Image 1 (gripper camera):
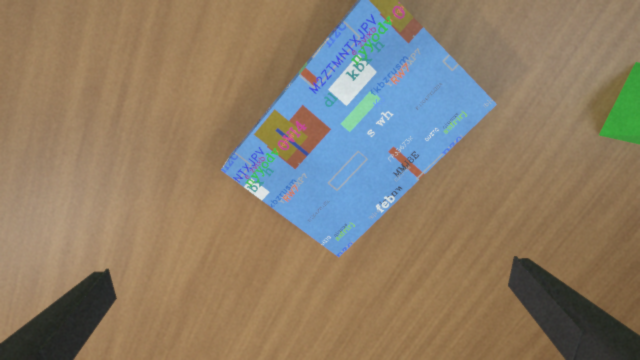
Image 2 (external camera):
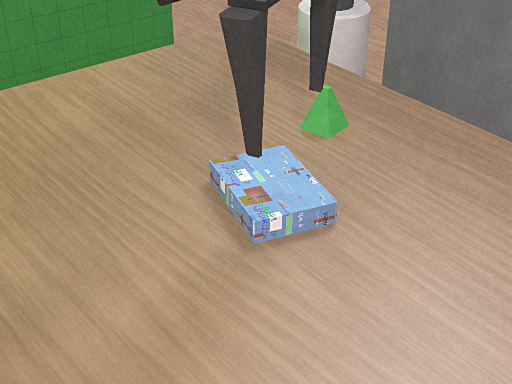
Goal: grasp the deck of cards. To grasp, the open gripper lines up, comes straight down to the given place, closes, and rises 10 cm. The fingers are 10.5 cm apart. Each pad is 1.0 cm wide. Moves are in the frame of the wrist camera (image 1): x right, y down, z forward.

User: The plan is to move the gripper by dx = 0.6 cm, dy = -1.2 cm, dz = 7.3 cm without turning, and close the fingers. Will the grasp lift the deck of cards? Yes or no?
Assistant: No

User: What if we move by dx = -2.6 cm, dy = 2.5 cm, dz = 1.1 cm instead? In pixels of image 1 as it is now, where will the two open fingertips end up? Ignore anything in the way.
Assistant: [44, 359] and [402, 346]

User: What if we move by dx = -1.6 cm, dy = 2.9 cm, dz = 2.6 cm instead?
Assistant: [107, 349] and [422, 338]

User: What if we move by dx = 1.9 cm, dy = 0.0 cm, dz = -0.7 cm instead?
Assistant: [176, 291] and [602, 277]

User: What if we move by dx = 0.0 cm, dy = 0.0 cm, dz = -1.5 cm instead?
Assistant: [76, 301] and [543, 286]

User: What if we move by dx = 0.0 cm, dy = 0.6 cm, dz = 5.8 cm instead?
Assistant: [189, 258] and [440, 251]
